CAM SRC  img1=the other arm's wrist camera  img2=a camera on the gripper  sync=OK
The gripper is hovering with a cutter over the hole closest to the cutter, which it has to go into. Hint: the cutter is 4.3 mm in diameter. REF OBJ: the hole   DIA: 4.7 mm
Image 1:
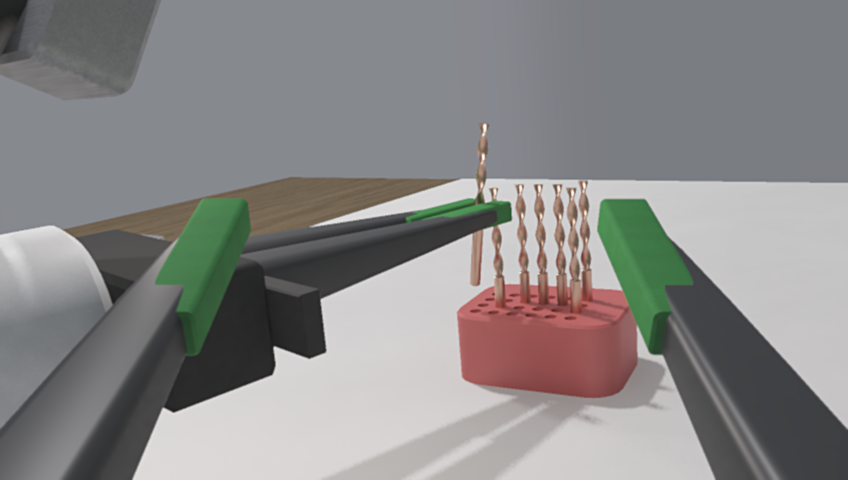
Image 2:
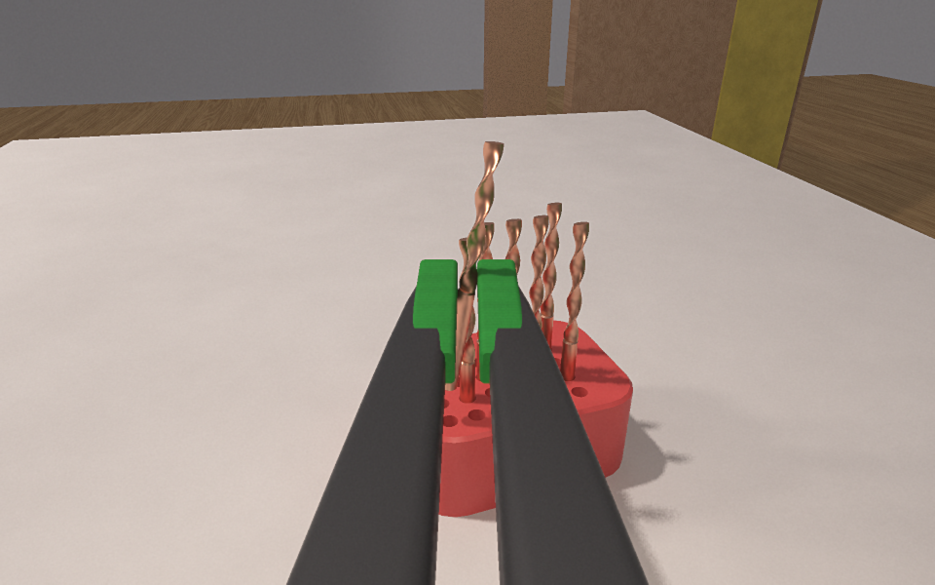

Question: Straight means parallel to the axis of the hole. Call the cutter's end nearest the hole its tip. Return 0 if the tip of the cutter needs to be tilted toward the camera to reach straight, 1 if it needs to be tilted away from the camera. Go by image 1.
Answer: 0

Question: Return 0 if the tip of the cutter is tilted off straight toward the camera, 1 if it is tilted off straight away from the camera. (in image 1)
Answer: 1

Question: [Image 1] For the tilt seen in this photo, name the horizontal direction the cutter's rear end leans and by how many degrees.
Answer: Right, 7°

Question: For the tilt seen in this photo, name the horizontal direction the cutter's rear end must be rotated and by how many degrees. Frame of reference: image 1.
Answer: Left, 7°
